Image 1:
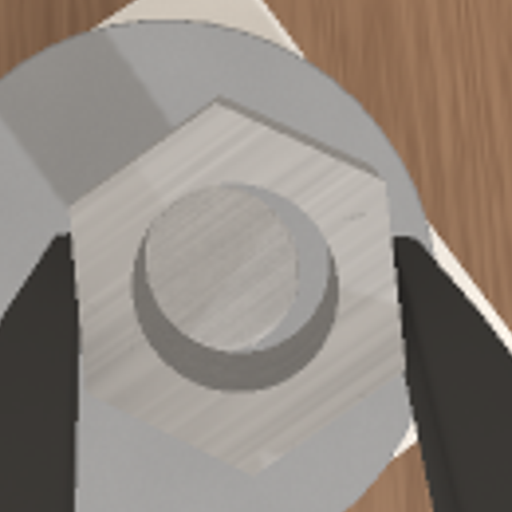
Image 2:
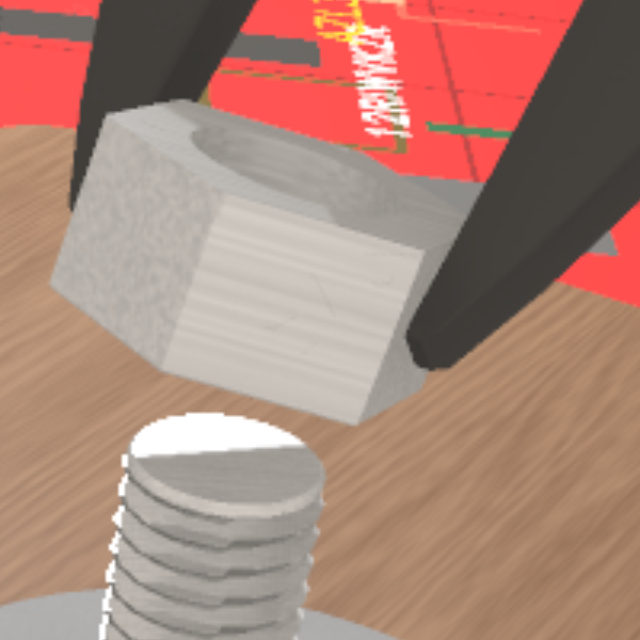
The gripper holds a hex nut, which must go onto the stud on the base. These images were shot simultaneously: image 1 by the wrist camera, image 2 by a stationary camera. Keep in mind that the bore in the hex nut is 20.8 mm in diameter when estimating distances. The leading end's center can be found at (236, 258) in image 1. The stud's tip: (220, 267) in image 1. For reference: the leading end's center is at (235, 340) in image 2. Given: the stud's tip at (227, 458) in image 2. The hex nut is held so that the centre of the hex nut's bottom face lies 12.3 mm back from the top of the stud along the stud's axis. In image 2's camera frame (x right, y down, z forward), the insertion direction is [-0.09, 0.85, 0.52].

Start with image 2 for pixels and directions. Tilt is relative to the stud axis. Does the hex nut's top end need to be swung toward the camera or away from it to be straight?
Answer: The top end needs to be swung toward the camera.
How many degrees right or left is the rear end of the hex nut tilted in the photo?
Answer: 10.8° right.
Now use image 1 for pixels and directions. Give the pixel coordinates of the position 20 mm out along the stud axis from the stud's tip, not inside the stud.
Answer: (235, 257)
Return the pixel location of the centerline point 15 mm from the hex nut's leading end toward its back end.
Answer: (234, 283)
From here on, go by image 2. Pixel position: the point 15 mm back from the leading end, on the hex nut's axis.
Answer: (290, 191)
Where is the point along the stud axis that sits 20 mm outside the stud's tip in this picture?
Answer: (257, 267)
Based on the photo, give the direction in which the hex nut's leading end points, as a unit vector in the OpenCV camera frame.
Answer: [-0.29, 0.87, 0.39]
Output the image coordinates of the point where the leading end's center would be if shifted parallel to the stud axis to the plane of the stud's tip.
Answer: (217, 456)
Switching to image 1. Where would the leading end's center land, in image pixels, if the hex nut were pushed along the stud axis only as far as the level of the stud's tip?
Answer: (227, 264)
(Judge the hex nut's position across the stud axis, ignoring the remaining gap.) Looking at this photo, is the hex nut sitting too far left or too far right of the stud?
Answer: It's sitting too far right.
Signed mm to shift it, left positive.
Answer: 1 mm
